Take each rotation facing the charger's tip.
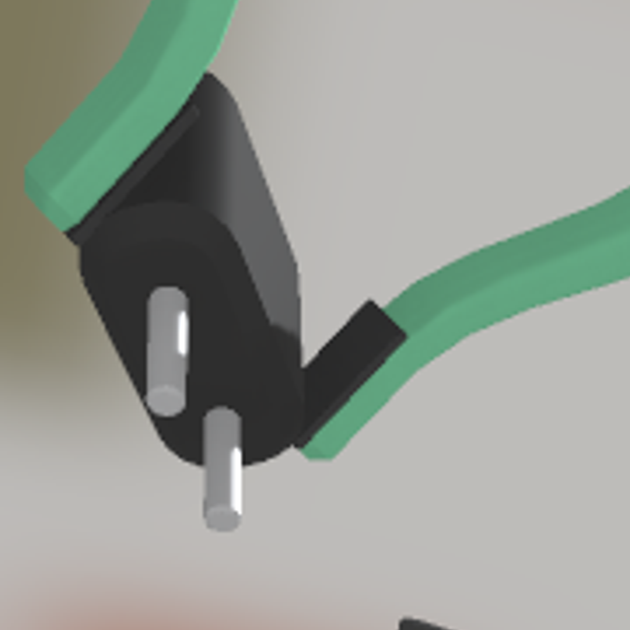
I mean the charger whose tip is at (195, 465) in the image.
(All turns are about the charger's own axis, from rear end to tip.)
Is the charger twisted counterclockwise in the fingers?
no
